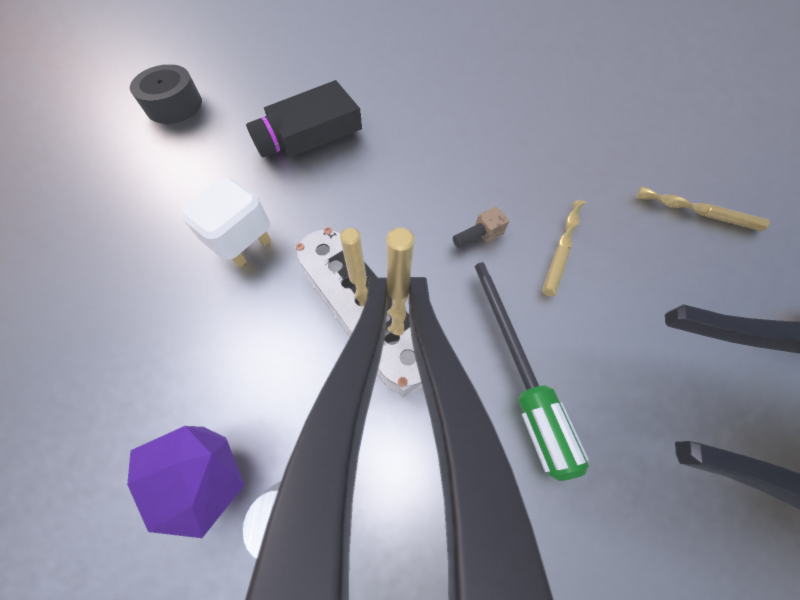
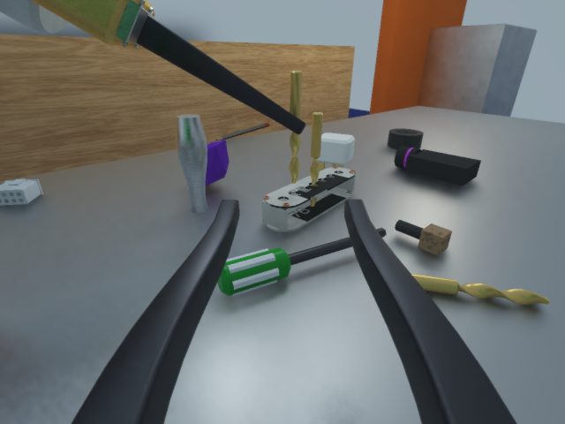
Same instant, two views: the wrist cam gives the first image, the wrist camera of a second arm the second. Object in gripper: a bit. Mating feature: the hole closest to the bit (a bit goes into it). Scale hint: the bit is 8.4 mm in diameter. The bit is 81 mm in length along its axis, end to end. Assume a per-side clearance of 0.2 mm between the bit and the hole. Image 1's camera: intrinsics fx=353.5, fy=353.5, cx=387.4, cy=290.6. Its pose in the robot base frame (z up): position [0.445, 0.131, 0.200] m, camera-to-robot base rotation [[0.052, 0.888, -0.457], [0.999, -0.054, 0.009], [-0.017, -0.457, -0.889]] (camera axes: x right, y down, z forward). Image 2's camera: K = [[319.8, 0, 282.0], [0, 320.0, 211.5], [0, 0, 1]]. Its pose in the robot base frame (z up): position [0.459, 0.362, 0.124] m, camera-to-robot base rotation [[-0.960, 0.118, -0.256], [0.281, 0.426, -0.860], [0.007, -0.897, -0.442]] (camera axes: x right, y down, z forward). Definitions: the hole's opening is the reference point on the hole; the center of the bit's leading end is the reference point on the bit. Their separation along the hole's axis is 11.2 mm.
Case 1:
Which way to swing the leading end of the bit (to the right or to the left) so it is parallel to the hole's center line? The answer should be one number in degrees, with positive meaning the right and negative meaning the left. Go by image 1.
1
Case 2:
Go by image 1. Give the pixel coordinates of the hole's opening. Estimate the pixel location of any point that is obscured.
(391, 336)
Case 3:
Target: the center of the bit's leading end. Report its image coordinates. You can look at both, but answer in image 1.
(395, 330)
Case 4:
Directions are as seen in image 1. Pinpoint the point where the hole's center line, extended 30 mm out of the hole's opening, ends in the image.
(391, 314)
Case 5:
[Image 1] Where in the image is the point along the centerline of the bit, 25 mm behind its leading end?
(396, 311)
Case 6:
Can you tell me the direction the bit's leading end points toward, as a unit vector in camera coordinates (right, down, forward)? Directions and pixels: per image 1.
[0.00, 0.45, 0.89]
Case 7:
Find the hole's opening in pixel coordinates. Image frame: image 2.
(294, 193)
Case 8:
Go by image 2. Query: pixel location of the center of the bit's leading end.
(294, 181)
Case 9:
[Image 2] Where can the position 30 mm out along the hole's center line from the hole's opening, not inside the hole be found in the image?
(295, 157)
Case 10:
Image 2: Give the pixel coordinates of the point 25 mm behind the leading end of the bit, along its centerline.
(294, 150)
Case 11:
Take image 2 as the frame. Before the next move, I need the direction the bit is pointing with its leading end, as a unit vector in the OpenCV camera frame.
[0.00, 0.89, 0.46]
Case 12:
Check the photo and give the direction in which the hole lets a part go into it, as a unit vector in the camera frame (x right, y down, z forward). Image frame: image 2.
[-0.01, 0.90, 0.44]
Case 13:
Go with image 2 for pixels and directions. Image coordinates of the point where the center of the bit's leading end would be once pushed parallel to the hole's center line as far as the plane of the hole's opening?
(293, 194)
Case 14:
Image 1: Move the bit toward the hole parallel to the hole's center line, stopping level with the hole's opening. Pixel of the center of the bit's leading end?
(395, 338)
